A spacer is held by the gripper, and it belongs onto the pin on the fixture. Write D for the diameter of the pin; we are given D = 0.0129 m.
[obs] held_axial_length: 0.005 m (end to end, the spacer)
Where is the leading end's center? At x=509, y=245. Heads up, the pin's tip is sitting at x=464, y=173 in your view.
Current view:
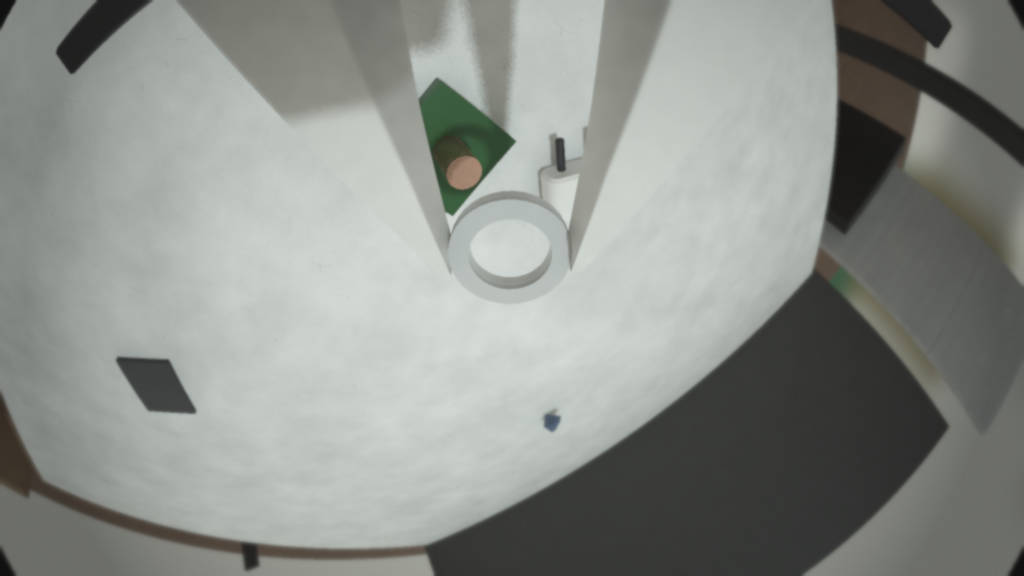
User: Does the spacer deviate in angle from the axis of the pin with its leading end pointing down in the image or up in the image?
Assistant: Down
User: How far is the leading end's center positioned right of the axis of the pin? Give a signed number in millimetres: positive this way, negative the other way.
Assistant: 0.4
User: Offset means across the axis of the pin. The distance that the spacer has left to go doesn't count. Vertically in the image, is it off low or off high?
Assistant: Low
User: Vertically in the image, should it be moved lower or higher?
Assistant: Higher
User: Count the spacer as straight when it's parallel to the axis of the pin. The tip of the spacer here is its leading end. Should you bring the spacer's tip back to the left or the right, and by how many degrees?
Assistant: The left, 20°
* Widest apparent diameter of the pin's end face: 37 px
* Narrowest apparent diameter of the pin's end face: 32 px
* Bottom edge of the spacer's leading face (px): x=510, y=291
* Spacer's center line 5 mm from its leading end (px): x=510, y=255
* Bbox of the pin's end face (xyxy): [446, 156, 481, 189]
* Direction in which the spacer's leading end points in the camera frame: [-0.02, -0.62, 0.78]
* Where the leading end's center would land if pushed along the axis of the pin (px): x=465, y=179
